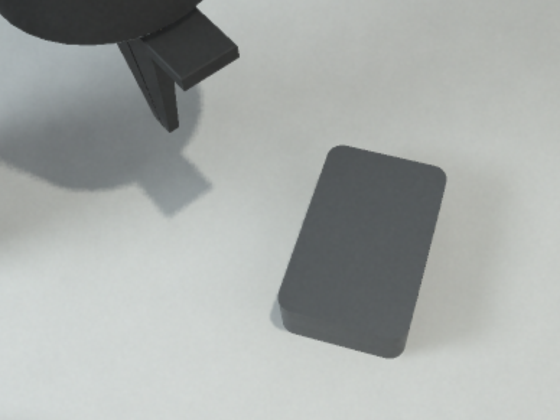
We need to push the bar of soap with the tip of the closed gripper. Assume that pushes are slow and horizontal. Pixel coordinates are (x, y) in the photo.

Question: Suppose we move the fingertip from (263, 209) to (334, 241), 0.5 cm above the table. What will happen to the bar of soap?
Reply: It slides along with almost no turn.
